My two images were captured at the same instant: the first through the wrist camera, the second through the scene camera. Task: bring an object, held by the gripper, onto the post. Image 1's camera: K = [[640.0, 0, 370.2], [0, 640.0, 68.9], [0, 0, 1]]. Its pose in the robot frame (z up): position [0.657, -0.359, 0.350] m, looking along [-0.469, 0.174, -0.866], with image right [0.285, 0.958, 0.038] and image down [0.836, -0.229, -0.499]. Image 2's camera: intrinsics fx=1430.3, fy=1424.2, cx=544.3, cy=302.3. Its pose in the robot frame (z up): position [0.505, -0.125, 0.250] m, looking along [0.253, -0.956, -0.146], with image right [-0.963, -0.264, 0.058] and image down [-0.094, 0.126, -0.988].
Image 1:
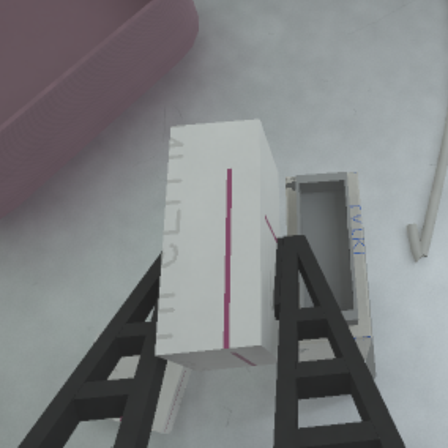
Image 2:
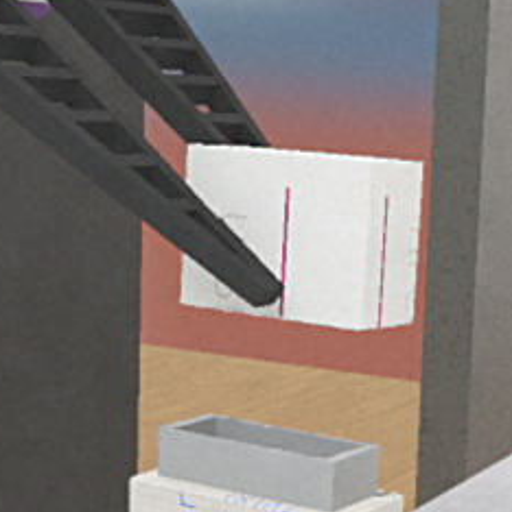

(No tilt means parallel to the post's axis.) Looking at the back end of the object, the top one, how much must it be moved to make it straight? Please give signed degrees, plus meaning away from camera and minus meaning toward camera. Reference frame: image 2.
-2°
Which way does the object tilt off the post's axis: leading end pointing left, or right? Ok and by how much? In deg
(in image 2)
1° left
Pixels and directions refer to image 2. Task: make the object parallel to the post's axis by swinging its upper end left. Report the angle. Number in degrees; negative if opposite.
1
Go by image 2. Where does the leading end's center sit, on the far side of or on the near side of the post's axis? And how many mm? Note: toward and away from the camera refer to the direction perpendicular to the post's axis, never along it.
19.8 mm to the far side
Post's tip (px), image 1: x=325, y=243
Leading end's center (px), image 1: x=241, y=265
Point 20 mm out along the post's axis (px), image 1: x=323, y=220
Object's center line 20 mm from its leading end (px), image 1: x=223, y=241
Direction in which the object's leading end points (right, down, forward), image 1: [0.00, 0.50, 0.87]
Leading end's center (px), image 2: x=296, y=313
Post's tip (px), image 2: x=268, y=436
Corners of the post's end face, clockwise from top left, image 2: x=158, y=427, x=209, y=413, x=379, y=446, x=333, y=462
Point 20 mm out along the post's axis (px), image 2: x=271, y=325
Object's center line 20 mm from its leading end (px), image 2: x=301, y=208
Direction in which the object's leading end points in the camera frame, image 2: [-0.07, 0.99, 0.11]
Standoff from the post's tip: 19.1 mm
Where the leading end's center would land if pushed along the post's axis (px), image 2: x=292, y=411
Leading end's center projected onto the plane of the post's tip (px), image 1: x=252, y=283
